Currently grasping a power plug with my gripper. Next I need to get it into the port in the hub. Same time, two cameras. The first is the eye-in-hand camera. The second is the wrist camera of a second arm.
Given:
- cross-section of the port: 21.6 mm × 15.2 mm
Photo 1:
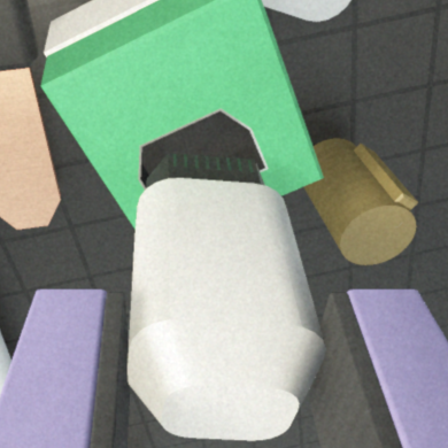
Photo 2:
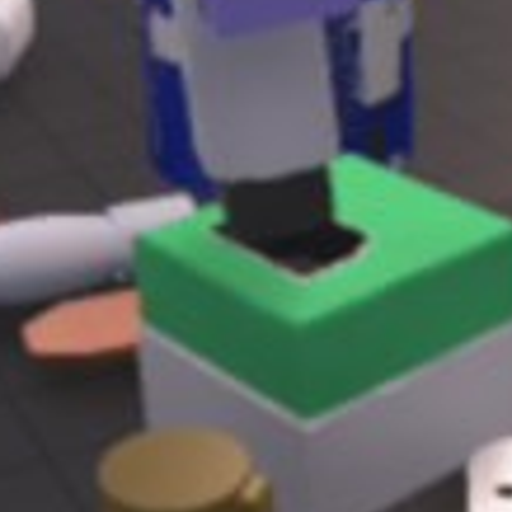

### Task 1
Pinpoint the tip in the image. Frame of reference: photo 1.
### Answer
(205,188)
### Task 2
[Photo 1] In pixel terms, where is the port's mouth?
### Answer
(197,161)
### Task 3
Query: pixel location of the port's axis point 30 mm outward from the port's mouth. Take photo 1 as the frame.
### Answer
(233,280)
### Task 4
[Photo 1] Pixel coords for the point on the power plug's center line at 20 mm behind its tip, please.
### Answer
(214,275)
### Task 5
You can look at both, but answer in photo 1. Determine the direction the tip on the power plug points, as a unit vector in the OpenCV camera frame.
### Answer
[0.00, -0.60, 0.80]
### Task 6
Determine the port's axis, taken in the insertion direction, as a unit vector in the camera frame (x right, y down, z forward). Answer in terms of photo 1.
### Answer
[-0.11, -0.54, 0.84]
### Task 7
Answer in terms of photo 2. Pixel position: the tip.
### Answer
(276,209)
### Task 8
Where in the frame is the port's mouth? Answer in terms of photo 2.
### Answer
(294,236)
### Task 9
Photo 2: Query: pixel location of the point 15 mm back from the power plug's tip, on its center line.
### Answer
(259,106)
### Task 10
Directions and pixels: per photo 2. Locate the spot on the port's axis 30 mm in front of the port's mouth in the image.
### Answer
(285,33)
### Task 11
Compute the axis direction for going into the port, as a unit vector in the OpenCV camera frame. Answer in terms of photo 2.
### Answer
[0.00, 0.95, 0.32]
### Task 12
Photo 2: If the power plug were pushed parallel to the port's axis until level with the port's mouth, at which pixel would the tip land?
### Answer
(277,241)
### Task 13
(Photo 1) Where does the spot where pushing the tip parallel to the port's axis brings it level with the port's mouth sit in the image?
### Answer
(200,173)
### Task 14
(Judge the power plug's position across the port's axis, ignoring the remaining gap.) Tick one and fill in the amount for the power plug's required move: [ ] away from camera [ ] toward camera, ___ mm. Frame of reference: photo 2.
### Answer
Away from camera, 1 mm
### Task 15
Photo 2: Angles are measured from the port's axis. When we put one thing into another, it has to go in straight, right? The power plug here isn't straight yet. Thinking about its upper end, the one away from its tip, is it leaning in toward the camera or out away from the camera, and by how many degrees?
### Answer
Out away from the camera, 5 degrees.
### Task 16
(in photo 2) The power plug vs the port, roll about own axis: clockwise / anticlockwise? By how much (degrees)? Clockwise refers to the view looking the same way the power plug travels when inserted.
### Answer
30° clockwise
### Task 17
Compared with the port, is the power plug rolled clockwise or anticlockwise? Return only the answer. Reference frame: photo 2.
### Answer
clockwise
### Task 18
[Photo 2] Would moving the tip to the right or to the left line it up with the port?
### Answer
right
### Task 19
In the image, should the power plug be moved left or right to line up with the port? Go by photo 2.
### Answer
Right
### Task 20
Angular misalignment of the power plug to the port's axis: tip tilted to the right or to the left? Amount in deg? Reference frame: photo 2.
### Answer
6° right
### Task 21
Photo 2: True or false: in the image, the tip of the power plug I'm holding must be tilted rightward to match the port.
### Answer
False
